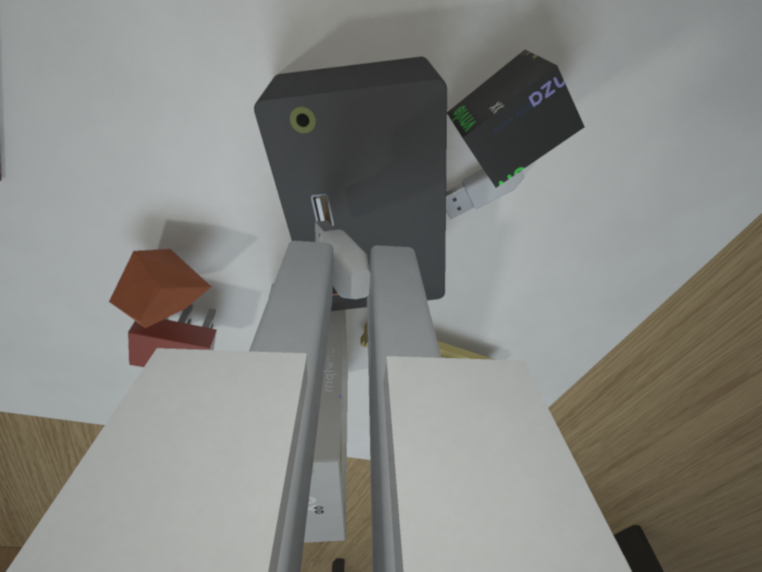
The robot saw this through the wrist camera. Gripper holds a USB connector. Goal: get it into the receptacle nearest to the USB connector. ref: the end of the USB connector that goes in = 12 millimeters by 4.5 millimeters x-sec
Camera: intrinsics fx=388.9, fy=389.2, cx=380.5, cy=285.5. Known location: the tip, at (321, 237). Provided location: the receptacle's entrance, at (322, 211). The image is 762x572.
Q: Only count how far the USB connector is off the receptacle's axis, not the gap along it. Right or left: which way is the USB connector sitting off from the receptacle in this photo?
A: right

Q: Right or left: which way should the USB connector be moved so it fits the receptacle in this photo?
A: left

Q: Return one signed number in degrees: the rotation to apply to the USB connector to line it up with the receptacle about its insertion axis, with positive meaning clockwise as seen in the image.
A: -11

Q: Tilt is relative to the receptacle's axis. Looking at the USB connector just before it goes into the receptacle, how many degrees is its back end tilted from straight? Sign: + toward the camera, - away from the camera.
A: +14°

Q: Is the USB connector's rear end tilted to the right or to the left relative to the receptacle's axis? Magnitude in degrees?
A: 19° right

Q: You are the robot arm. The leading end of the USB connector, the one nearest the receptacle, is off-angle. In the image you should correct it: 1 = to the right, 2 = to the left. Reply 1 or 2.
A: 1

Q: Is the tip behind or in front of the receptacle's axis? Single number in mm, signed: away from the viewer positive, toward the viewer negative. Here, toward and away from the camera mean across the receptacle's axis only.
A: +2.8

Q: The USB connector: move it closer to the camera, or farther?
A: Closer

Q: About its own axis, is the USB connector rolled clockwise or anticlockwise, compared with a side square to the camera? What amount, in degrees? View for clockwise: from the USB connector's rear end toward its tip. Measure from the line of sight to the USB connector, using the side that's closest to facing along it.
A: 35° clockwise

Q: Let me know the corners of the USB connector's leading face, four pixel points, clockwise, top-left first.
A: (314, 221), (327, 219), (328, 252), (316, 253)

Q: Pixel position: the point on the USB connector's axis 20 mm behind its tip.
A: (340, 260)

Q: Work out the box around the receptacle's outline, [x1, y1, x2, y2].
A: [312, 195, 332, 226]

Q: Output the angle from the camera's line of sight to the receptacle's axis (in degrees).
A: 29

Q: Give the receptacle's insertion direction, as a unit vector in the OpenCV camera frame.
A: [-0.06, -0.64, 0.77]

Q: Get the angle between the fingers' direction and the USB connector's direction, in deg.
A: 22

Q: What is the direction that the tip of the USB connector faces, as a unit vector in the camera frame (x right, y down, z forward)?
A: [-0.41, -0.45, 0.79]

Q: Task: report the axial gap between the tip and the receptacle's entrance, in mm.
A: 13.2

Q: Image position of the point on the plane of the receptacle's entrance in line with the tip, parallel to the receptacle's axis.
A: (323, 218)
